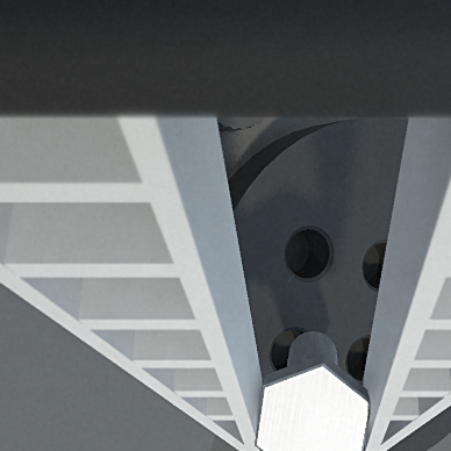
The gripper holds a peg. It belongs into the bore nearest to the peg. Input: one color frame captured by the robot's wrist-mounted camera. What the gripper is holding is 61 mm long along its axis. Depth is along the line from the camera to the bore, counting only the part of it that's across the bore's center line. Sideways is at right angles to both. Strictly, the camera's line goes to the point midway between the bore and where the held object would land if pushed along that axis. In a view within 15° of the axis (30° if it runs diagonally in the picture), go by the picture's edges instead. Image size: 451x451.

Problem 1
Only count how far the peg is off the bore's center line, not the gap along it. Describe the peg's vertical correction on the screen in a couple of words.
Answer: Move it down

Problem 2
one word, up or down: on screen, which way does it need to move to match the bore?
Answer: down

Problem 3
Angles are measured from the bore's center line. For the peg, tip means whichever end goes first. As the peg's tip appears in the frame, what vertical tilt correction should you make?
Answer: Tip tilted down

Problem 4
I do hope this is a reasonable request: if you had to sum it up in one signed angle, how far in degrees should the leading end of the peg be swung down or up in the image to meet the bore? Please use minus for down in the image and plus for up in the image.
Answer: -12°

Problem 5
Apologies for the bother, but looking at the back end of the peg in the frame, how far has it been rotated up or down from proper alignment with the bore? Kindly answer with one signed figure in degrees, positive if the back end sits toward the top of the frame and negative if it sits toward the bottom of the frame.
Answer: -12°

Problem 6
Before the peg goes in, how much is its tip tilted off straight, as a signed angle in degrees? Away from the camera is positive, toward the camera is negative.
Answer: +23°

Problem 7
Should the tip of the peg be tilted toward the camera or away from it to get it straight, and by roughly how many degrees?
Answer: Toward the camera, 23°

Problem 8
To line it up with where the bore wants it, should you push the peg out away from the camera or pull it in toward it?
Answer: Push out
